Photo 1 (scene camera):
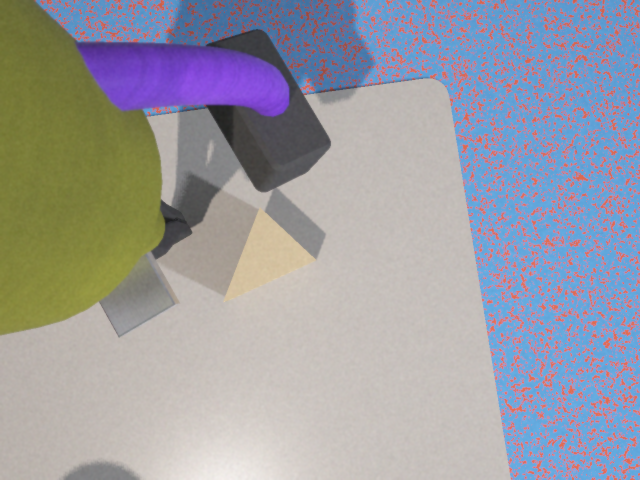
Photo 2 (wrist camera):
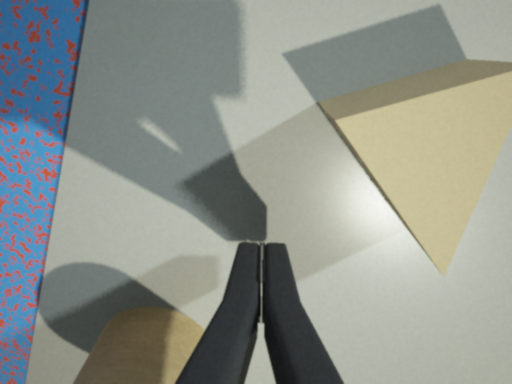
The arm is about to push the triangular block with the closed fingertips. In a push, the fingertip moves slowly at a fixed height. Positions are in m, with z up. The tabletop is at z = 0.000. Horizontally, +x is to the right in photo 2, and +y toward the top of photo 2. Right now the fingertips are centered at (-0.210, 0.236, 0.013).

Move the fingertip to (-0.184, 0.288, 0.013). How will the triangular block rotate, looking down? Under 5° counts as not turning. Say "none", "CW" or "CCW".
CW

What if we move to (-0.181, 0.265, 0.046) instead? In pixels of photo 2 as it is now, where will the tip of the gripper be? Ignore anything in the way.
(445, 247)

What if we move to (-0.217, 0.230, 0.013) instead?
(240, 279)

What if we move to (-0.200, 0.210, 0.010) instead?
(292, 322)

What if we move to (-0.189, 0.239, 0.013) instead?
(334, 257)

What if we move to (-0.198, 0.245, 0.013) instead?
(307, 238)
